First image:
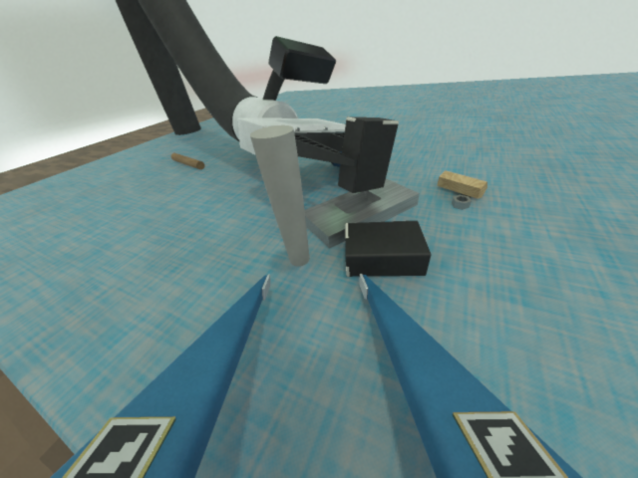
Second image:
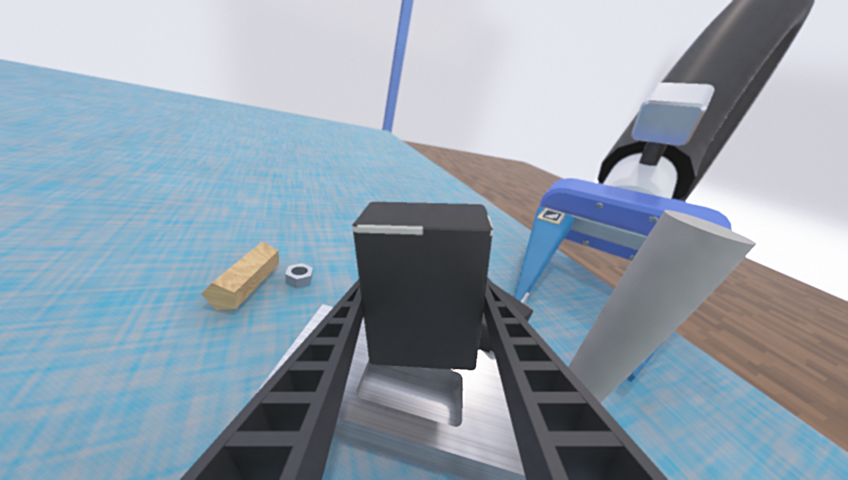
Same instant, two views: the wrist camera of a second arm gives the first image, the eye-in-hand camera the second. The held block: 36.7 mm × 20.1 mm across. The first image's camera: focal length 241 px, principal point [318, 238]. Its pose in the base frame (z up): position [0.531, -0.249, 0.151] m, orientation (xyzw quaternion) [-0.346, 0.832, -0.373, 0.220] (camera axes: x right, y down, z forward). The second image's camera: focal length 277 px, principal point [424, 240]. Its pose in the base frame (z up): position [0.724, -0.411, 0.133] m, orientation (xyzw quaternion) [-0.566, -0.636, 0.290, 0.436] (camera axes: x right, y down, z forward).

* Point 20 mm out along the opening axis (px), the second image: [425, 347]
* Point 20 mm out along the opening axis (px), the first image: [357, 180]
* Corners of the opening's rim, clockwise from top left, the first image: [332, 204], [366, 189], [382, 198], [347, 214]
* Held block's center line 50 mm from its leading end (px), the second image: [424, 217]
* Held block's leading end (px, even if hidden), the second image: [424, 345]
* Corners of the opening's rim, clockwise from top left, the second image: [373, 346], [463, 373], [462, 429], [353, 396]
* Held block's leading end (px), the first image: [361, 186]
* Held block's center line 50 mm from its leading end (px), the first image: [372, 120]
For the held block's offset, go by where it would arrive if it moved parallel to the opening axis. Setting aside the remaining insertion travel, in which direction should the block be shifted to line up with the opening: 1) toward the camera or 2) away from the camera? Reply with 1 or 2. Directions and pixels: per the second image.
1
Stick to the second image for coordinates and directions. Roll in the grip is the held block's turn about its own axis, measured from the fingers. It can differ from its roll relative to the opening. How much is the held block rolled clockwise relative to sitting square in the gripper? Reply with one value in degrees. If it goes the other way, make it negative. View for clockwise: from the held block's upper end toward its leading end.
+4
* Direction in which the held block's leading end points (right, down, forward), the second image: [0.00, 0.90, 0.44]
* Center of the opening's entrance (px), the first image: [357, 201]
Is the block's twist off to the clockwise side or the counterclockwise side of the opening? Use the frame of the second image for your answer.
counterclockwise
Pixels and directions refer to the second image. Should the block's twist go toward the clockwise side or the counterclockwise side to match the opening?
clockwise
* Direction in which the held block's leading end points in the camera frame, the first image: [-0.08, 0.85, 0.52]
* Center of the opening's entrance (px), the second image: [413, 383]
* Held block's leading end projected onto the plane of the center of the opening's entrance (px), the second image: [414, 373]
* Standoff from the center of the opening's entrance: 16.0 mm
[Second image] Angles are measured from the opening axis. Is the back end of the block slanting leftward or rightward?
It slants leftward.
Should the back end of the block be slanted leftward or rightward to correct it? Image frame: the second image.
It should be slanted rightward.
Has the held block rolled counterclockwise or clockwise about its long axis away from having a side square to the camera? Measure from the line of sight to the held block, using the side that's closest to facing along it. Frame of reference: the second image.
Clockwise
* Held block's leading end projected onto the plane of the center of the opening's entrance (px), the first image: [361, 203]
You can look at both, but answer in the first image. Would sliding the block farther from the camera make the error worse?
No
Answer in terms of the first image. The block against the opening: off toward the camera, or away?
toward the camera
